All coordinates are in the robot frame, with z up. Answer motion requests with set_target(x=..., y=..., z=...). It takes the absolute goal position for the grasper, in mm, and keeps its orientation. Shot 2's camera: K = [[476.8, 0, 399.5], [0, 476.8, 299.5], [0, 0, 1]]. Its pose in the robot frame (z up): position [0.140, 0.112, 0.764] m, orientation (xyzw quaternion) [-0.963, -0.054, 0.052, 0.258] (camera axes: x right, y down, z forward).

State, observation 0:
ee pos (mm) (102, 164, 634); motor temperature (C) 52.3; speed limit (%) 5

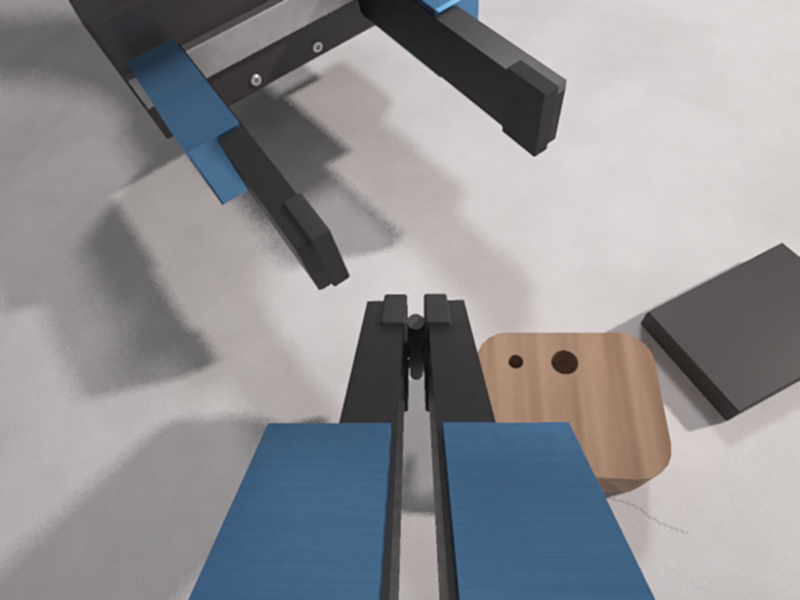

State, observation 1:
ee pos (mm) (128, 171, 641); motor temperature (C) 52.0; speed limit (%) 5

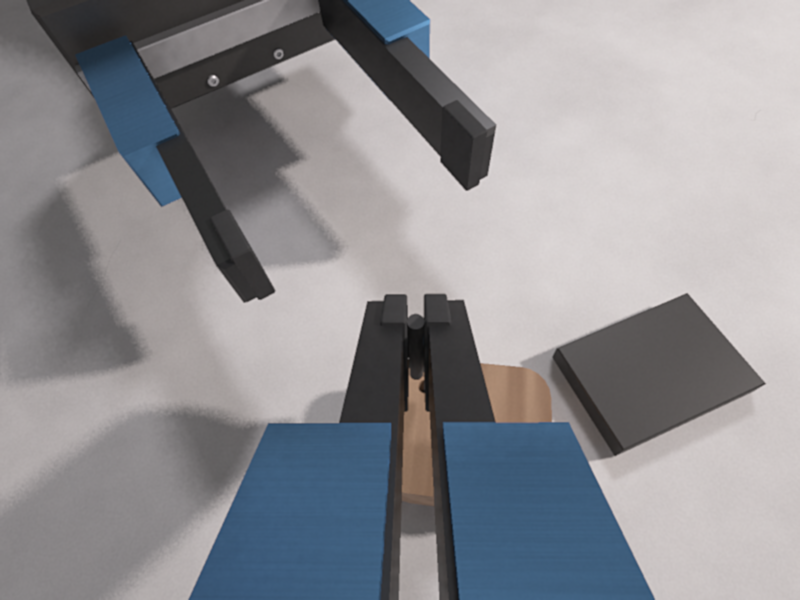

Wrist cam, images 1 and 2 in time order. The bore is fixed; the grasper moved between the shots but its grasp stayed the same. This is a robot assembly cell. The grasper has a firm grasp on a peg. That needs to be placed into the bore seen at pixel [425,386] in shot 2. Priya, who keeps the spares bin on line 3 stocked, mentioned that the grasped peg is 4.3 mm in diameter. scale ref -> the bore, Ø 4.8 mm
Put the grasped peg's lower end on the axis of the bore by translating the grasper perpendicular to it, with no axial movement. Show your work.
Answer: Now at (128, 171, 641)
Move by (3, -1, 0)
x: 128 + 3 = 131
y: 171 - 1 = 170
z: 641 + 0 = 641
So: set_target(x=131, y=170, z=641)
